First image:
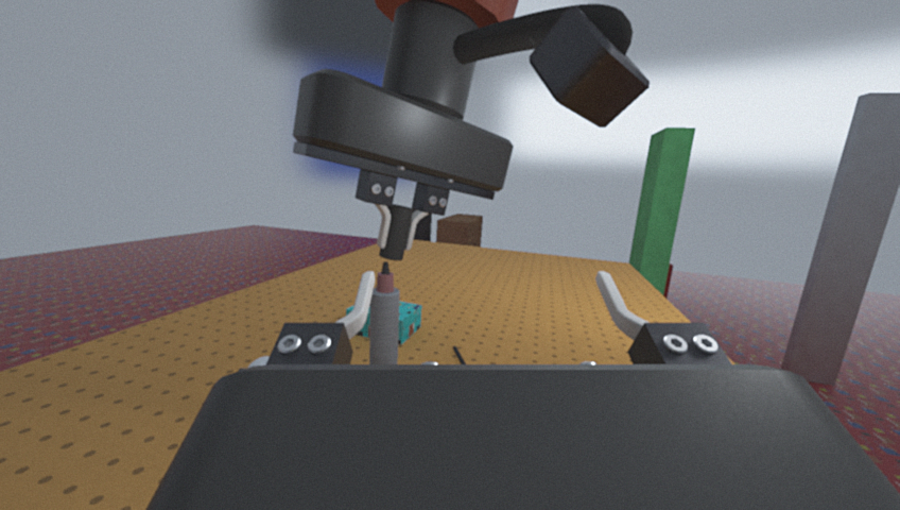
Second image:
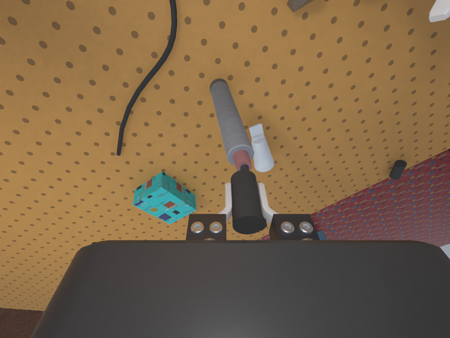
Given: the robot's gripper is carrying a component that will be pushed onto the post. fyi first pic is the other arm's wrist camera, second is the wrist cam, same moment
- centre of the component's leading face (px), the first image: [390, 257]
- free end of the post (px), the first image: [385, 262]
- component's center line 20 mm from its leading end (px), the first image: [397, 226]
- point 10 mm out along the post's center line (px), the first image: [386, 246]
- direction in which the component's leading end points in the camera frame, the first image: [-0.22, 0.96, 0.18]
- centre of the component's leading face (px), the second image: [243, 179]
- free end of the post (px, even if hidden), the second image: [247, 175]
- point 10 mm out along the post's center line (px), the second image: [250, 188]
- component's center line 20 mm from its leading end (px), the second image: [246, 204]
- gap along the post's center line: 3.0 mm
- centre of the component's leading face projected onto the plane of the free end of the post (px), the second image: [242, 175]
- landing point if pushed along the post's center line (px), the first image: [390, 262]
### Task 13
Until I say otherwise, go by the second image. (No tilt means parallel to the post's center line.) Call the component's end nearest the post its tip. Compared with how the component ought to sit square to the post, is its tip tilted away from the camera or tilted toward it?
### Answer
Away from the camera
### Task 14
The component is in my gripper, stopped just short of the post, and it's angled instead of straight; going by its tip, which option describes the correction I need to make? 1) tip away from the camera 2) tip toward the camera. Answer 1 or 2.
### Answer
2
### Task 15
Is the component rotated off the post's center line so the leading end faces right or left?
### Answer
right
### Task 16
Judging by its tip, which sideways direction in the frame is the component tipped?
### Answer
Right
